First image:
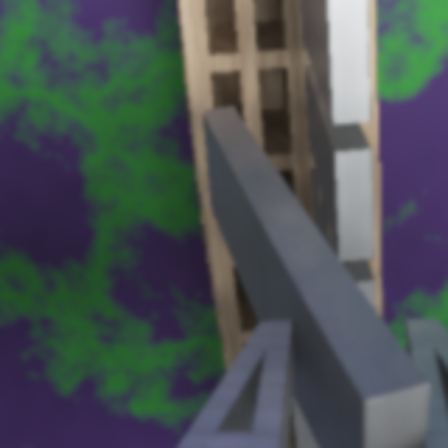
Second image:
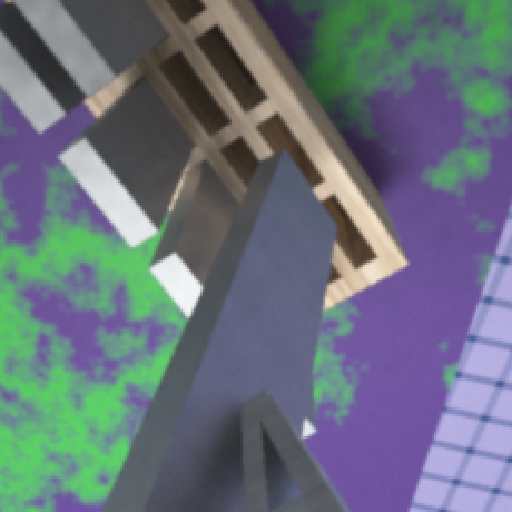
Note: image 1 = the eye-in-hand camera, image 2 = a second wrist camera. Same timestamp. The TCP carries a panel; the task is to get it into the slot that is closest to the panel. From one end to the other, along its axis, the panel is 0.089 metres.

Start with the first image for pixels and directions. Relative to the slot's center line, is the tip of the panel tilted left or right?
Left
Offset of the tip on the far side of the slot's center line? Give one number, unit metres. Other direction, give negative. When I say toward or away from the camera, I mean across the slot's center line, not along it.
-0.001
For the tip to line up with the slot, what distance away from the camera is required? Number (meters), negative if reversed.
0.001
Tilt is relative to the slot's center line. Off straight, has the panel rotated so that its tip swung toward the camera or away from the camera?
Away from the camera
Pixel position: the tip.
x=221, y=158
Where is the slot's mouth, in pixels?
x=229, y=116
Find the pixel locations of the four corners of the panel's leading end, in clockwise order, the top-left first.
x=201, y=109, x=233, y=106, x=240, y=204, x=210, y=208
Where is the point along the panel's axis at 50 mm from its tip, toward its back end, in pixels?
x=287, y=283
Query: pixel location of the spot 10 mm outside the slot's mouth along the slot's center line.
x=228, y=130
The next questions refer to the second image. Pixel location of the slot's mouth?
x=290, y=154
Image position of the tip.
x=299, y=193
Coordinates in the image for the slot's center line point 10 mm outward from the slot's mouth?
x=291, y=166
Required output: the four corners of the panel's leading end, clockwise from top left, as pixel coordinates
x=259, y=160, x=284, y=147, x=337, y=226, x=312, y=237
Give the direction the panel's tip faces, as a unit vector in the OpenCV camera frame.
[0.24, -0.45, 0.86]
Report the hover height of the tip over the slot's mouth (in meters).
0.028 m
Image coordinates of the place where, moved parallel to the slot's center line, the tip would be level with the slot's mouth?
x=295, y=154
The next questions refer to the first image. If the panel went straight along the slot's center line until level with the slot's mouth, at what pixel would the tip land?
x=224, y=113
